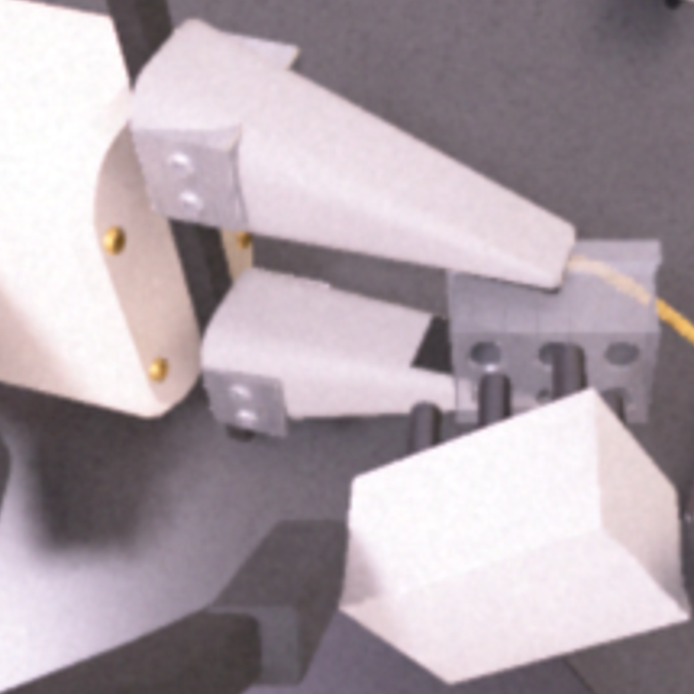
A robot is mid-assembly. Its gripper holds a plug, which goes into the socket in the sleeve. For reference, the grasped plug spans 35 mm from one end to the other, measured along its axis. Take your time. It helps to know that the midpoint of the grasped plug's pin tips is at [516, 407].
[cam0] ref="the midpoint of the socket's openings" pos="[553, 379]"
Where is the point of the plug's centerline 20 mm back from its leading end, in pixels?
[516, 519]
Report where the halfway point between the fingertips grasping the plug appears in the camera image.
[514, 551]
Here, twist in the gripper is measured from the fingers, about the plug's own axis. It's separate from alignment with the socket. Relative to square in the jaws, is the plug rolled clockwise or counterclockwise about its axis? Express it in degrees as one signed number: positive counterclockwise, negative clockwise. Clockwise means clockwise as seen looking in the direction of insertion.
+31
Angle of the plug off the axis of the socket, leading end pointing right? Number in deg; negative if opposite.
0
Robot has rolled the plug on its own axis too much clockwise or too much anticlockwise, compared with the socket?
anticlockwise
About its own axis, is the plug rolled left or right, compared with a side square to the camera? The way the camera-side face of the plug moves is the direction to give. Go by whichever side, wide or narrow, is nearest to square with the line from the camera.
left
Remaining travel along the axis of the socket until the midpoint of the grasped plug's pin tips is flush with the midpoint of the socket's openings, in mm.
27 mm
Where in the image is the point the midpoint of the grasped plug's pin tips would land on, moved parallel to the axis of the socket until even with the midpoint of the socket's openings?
[516, 279]
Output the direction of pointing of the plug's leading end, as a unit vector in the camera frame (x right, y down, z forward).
[0.00, -0.79, 0.62]
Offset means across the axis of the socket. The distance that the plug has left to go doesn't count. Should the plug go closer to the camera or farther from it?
Farther
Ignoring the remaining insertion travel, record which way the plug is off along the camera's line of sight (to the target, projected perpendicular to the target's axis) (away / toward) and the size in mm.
Toward, 25 mm
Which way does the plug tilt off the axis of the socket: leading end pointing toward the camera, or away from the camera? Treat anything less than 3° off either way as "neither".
neither
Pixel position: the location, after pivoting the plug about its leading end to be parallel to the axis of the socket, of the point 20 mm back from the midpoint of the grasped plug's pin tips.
[516, 519]
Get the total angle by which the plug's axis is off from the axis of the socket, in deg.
0
